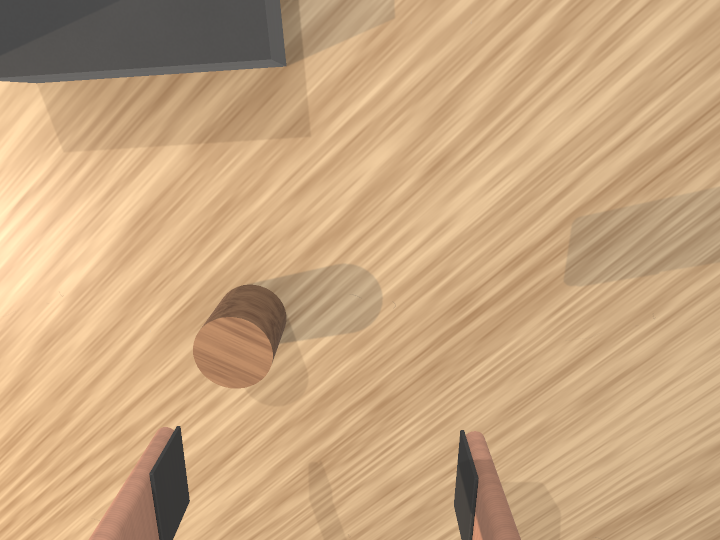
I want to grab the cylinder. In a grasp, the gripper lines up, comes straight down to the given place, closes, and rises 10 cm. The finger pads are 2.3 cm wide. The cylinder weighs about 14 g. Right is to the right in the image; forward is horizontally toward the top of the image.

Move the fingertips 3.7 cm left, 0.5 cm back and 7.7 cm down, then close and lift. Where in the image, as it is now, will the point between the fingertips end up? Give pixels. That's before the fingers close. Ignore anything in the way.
(244, 342)

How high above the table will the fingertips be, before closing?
1.8 cm

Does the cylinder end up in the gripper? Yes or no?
Yes

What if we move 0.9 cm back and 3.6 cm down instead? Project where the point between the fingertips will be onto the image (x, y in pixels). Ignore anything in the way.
(330, 414)

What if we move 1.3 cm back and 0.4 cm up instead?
(321, 520)
